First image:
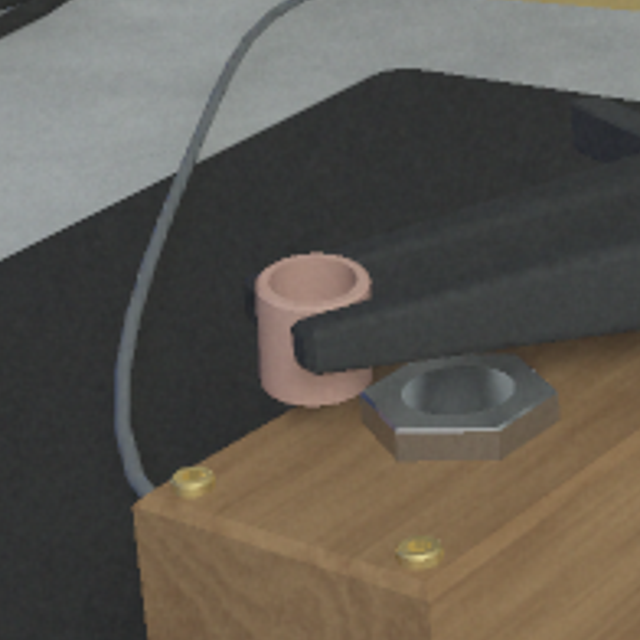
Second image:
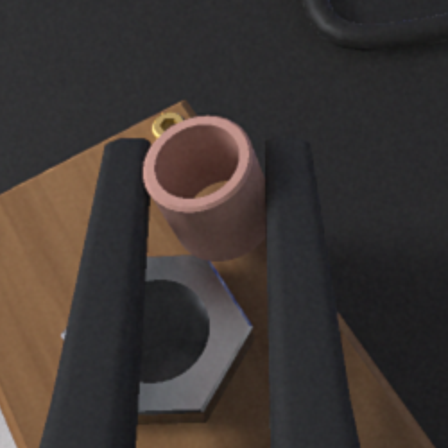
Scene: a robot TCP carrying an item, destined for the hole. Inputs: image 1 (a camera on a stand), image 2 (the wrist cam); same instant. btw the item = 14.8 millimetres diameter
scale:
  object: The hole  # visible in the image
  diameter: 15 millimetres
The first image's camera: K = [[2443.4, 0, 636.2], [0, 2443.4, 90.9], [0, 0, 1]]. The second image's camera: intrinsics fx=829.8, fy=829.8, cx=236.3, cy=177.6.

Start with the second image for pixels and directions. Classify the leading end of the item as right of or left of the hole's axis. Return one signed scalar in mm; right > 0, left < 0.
+14.0
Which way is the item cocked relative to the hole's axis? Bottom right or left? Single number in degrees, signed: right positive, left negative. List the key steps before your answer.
Bottom at (223, 215)
10 mm back along its center line: (205, 179)
If it were straight, that would be at (215, 178)
The difference has a component of 9.9 px left
At about 7.47 px/mm, that's 9.9 / 7.47 = 1.3 mm
Its top leans asin(1.3 / 10) = 7° that way, so its bottom points right
Answer: +7
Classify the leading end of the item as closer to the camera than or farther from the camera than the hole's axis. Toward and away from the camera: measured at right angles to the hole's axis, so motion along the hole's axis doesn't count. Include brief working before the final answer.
The second image: bottom at (223, 215), hole at (155, 329)
The first image: bottom at (316, 375), hole at (458, 390)
Let g be the gap along the axis, d the offset away from the second image's camera, and s the offset to the right in the second image
s ≈ 14.0 mm
In the second image it looks 10.4 mm out along the axis: 0.42 g + 0.9 d - 0.13 s = 10.4
In the first image it looks 3.3 mm out along the axis: 0.91 g - 0.26 d + 0.33 s = 3.3
Solving: g = 2.1 mm, d = 12.6 mm
Answer: farther
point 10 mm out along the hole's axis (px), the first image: (453, 320)
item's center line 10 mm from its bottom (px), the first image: (314, 310)
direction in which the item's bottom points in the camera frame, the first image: [-0.02, 0.90, 0.43]
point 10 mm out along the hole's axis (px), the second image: (141, 299)
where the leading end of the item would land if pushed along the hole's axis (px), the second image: (225, 222)
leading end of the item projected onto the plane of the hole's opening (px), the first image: (317, 390)
